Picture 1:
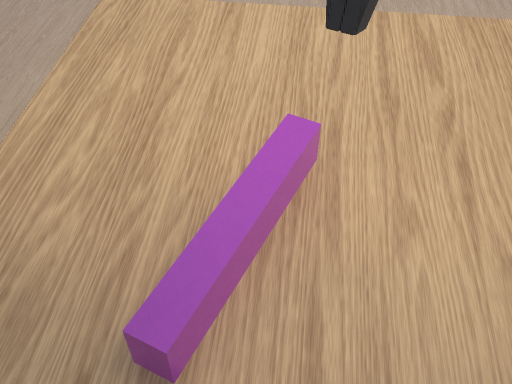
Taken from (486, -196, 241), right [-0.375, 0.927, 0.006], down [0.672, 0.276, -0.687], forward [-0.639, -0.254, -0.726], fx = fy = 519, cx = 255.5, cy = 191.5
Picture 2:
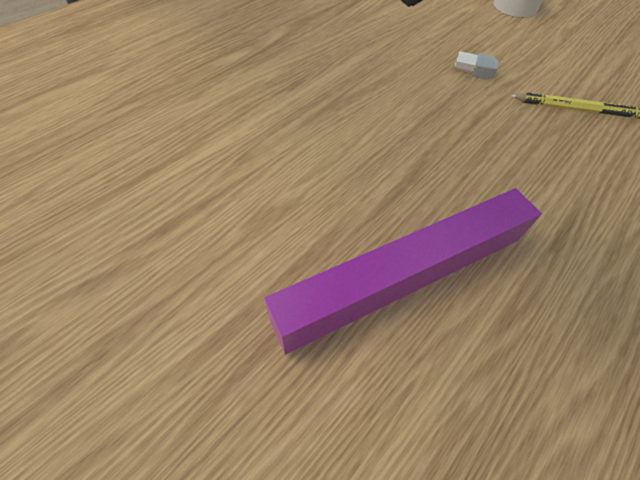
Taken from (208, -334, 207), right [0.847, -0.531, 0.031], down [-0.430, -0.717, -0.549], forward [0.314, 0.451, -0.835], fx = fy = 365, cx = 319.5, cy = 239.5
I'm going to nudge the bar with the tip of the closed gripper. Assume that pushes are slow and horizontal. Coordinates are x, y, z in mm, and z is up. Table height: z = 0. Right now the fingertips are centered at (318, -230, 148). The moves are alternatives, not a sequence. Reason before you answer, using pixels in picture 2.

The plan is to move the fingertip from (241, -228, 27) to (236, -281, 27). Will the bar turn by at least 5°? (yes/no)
Center of mass: (409, 265)
Path: (260, 255) to (300, 338)
Looking along the push, its line passes 79 mm right of the center of mass.
Pushing on the right turns it counterclockwise.
Answer: yes

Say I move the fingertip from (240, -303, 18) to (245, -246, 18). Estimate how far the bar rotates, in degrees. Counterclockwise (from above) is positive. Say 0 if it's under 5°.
Center of mass: (409, 265)
Path: (329, 377) to (282, 283)
Looking along the push, its line passes 74 mm left of the center of mass.
Pushing on the left turns it clockwise.
Answer: -20
